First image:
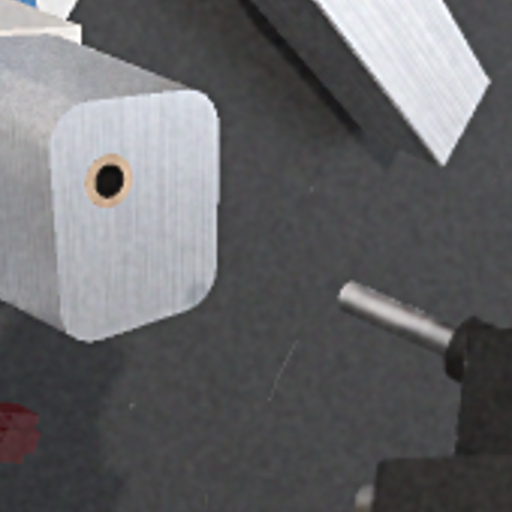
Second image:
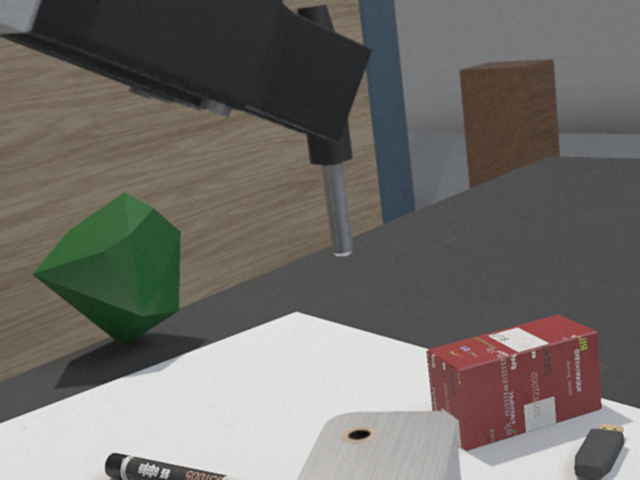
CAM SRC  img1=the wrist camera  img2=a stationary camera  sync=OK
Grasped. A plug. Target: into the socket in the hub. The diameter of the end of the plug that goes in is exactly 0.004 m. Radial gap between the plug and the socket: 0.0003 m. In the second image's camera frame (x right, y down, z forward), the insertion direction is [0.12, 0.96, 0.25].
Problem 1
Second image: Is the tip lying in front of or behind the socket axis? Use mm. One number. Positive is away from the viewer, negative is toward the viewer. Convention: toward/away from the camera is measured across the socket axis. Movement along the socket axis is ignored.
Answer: -2
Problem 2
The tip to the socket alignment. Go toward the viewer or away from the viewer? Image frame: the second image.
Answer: Away
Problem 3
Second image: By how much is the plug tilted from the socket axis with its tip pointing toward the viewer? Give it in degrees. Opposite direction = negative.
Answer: 1
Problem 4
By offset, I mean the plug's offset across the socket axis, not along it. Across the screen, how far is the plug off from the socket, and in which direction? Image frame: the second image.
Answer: 1 mm to the right
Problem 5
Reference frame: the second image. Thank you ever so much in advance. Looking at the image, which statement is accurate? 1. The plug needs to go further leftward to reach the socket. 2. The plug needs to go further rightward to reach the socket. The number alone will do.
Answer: 1
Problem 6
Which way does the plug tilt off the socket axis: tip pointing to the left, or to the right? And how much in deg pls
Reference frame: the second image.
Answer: 0°
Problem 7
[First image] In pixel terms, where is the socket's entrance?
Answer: [109, 181]
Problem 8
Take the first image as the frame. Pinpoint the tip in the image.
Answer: [345, 294]
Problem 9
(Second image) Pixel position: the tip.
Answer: [343, 253]
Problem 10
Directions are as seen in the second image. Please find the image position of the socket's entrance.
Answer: [359, 434]
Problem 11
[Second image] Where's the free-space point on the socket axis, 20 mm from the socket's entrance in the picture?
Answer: [347, 341]
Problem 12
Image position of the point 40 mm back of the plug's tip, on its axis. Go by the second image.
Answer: [316, 39]
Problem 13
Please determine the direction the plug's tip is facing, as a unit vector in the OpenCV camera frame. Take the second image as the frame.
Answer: [0.13, 0.96, 0.24]
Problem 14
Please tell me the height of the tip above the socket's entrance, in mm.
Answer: 38 mm
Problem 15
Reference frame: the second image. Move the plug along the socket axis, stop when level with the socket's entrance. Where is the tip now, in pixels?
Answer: [365, 439]
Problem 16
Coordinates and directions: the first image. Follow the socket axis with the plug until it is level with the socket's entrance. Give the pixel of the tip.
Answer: [120, 192]
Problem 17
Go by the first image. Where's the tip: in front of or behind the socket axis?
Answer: Behind
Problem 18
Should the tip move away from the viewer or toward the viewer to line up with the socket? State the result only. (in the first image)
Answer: Toward
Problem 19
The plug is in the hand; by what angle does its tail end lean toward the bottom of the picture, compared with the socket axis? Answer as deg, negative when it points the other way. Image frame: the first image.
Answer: 0
